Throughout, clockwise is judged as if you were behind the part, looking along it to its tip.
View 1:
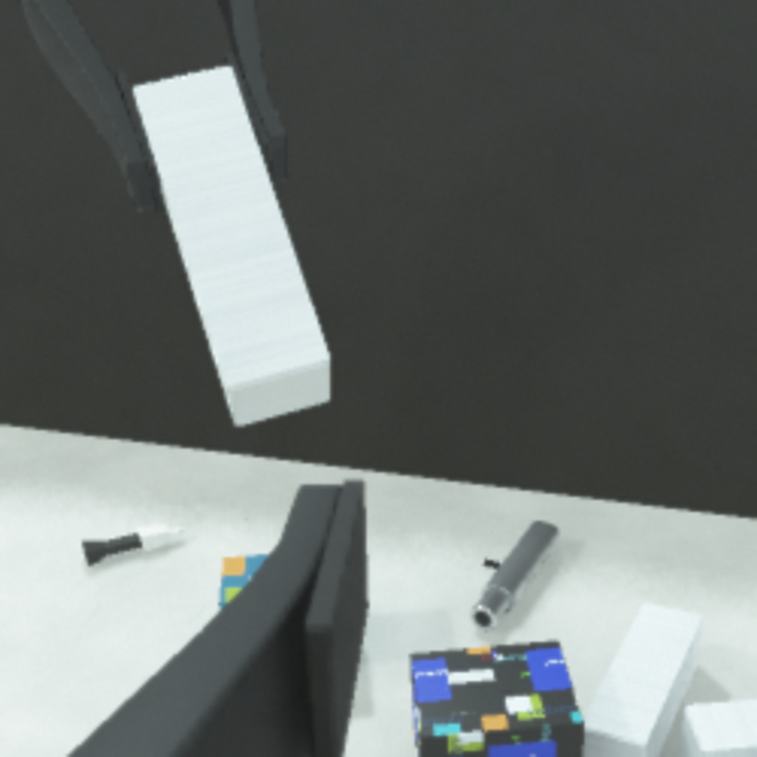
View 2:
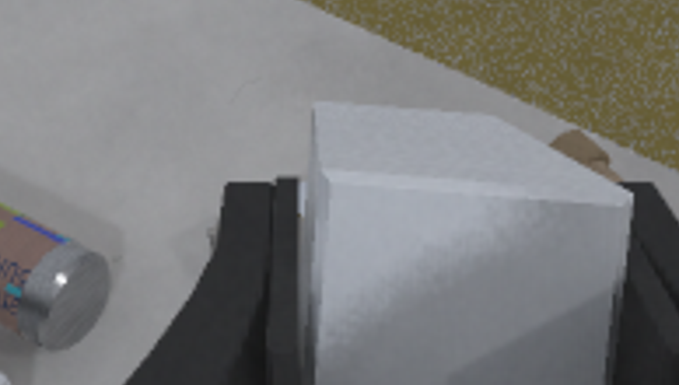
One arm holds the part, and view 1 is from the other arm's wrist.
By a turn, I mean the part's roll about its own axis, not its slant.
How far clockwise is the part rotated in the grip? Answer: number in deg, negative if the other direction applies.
5
